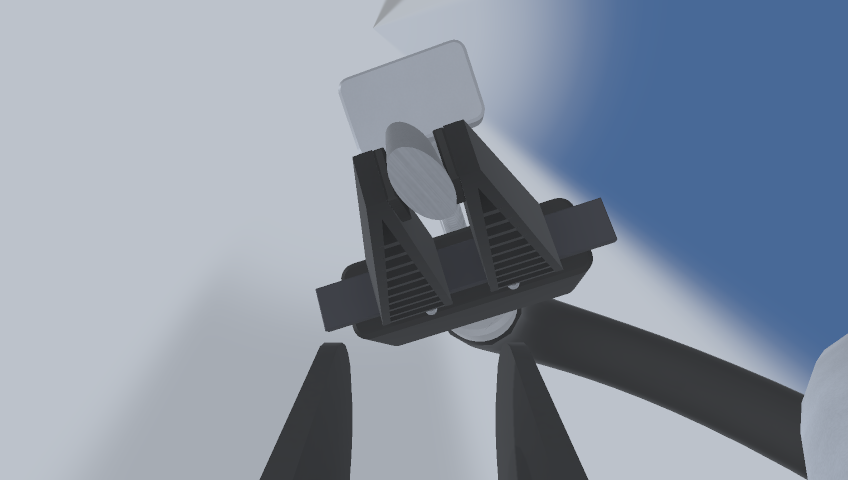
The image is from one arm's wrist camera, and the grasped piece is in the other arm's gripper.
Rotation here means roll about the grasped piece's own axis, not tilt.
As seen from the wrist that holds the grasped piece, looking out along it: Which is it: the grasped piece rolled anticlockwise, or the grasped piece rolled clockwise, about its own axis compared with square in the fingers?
Clockwise

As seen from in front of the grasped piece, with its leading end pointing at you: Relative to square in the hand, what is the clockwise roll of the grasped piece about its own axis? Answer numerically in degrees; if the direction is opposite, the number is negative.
-22

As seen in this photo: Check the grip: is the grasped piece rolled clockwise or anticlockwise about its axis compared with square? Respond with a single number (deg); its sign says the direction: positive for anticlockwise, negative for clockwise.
22
